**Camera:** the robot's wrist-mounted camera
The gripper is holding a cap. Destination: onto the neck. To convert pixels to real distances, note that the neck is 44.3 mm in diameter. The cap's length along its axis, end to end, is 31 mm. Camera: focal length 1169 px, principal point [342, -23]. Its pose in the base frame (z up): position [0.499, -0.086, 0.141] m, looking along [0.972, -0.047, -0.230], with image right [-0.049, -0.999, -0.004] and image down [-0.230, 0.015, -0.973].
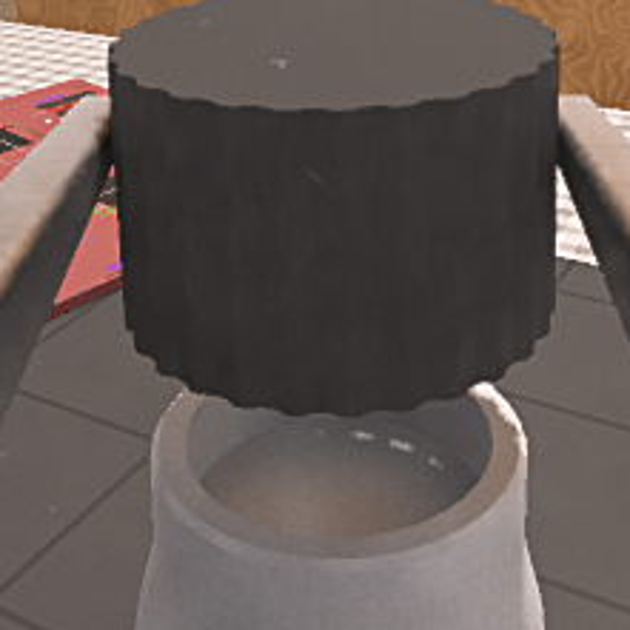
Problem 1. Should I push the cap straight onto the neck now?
Yes. It's lined up and straight, so guide it straight on.

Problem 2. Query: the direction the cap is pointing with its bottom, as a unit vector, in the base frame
[-0.01, -0.02, -1.00]

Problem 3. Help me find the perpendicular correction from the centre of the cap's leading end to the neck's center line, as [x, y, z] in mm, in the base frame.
[0.2, 0.2, 0.0]

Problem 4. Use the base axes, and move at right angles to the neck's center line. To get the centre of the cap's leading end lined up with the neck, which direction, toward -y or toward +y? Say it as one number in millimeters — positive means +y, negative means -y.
0.2
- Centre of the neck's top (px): [338, 431]
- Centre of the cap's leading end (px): [339, 293]
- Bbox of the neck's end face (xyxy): [159, 336, 518, 558]
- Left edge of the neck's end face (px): [160, 432]
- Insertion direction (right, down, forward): [0.00, 0.97, 0.23]

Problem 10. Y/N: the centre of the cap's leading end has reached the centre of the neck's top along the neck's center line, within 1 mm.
No
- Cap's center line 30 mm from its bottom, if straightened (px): [338, 43]
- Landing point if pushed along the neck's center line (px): [340, 432]
